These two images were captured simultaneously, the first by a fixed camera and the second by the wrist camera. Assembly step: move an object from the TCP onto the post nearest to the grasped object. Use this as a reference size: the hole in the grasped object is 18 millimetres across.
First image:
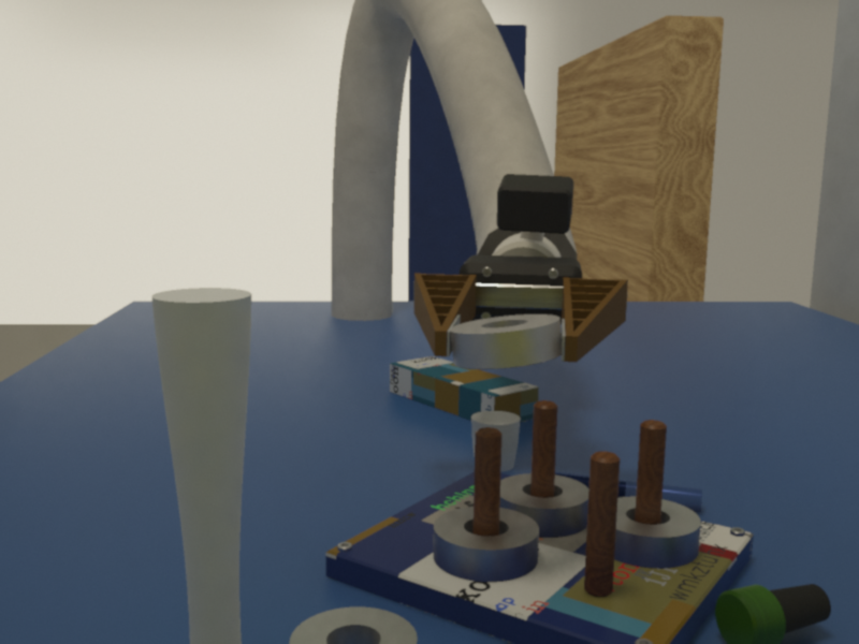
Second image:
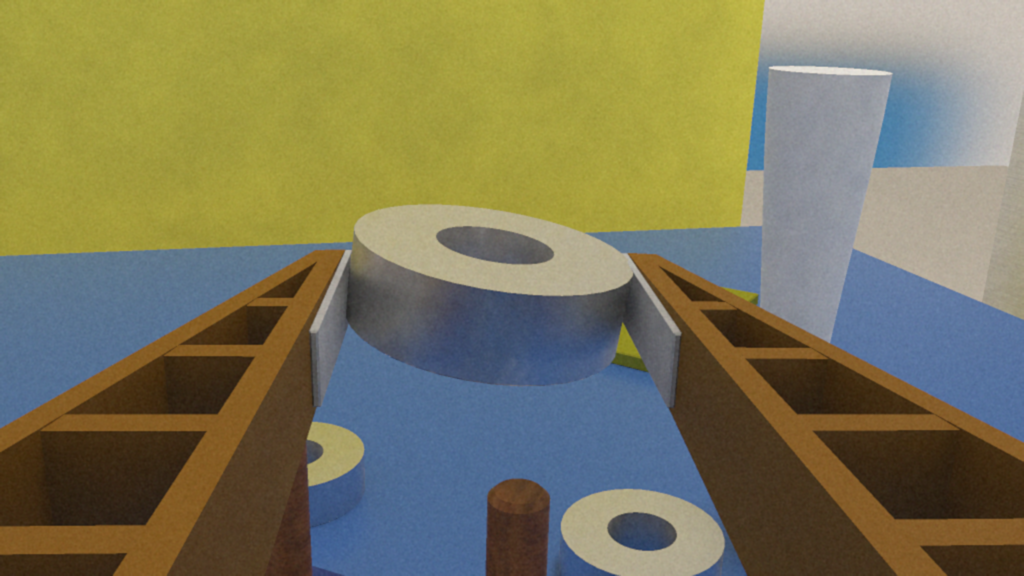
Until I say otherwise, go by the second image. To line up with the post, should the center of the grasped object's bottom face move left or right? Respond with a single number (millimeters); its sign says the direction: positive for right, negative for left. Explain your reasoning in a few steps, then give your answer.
Leading end at (481, 325), post at (518, 490)
Gap along the axis ≈ 29.2 mm
Pushed straight on, it lands at (478, 492)
Its miss has a component of 40.2 px left
Scale that way ≈ 6.06 px/mm
Offset = 40.2 / 6.06 = 6.6 mm
Final answer: 6.6
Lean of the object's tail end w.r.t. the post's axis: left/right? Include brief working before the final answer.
Leading end at (481, 325)
10 mm back along its center line: (492, 264)
If it were straight, that would be at (483, 263)
The difference has a component of 8.9 px right
At about 6.62 px/mm, that's 8.9 / 6.62 = 1.3 mm
Its tail end leans asin(1.3 / 10) = 7° that way, so its leading end points left
Final answer: Right
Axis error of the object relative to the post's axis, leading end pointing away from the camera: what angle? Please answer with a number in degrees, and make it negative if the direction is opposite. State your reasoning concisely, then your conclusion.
If it were straight, the object would be seen about 70° from end-on
It's seen about 69° from end-on
Its tail end leans 70 - 69 = 1° toward the camera, so its leading end points away from the camera
Final answer: 1
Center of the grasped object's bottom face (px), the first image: (508, 357)
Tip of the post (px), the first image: (488, 430)
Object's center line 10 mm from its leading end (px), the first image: (505, 332)
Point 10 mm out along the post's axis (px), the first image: (489, 405)
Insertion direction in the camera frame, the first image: [-0.01, 0.98, 0.19]
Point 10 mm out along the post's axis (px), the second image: (520, 436)
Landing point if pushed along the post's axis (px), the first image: (505, 431)
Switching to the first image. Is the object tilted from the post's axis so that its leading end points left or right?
Right
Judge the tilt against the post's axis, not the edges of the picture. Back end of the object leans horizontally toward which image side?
Left
